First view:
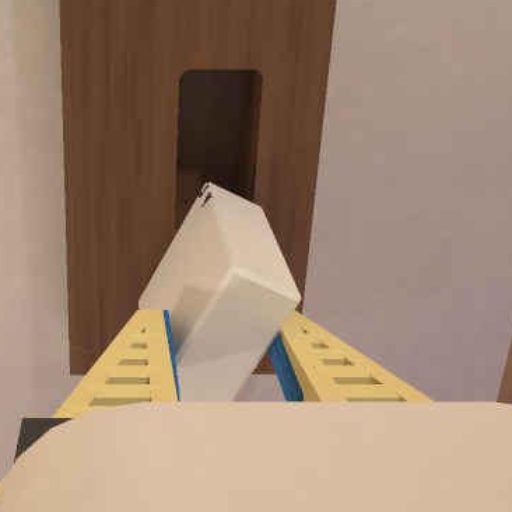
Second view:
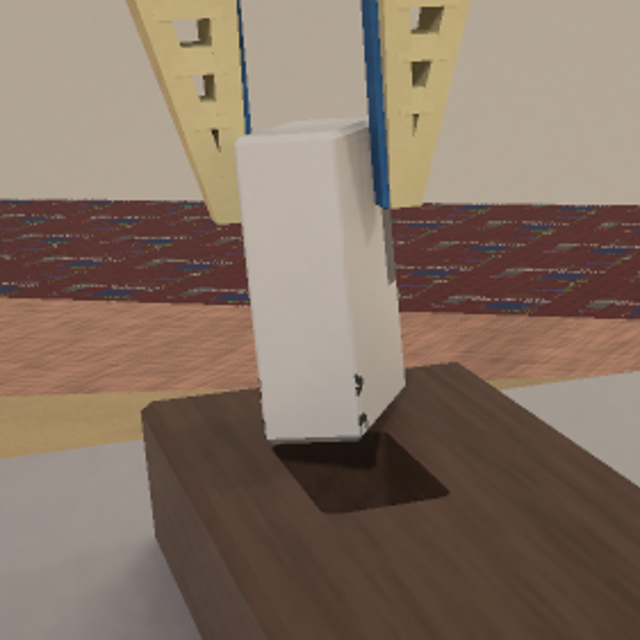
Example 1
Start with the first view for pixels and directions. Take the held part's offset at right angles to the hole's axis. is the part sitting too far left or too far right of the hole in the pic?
too far left

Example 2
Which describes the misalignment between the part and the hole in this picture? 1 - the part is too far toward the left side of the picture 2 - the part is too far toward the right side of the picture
1

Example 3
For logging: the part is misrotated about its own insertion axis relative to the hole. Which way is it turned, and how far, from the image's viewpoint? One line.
clockwise 26 degrees

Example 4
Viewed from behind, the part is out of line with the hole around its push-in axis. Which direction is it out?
Clockwise

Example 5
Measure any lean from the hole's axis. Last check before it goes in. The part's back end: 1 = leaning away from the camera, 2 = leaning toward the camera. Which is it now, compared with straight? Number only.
1

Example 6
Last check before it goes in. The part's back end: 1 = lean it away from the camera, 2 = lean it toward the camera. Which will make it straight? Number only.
2

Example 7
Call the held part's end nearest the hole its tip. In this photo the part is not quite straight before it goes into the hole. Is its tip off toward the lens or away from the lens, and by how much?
Toward the lens, 2°

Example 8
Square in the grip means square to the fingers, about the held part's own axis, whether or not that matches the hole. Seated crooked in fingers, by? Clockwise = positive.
+26°

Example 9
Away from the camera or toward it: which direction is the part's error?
Away from the camera.

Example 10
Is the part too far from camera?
Yes
